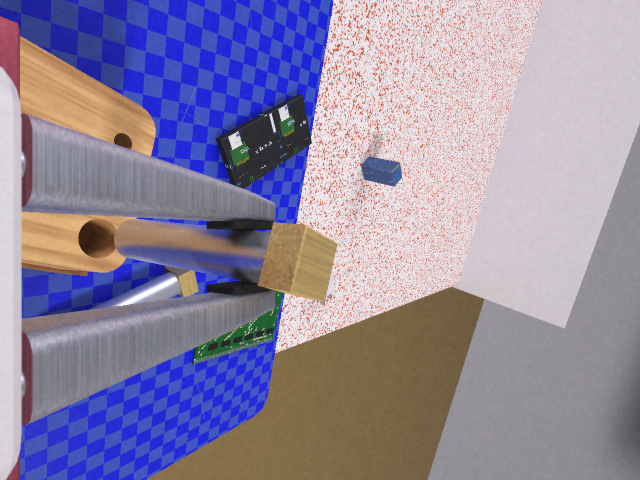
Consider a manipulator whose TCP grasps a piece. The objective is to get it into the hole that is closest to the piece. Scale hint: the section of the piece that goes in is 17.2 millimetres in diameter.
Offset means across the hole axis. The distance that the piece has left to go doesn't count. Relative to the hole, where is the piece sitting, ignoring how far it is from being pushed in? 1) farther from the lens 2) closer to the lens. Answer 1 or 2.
1
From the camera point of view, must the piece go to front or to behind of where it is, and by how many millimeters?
To front, 4.3 mm
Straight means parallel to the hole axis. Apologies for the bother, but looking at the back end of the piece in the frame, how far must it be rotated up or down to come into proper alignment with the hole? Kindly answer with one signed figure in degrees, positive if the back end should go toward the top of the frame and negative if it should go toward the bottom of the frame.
+5.0°
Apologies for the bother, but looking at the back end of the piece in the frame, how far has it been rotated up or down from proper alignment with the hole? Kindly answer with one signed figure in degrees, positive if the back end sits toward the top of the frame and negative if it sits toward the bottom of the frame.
-5.0°
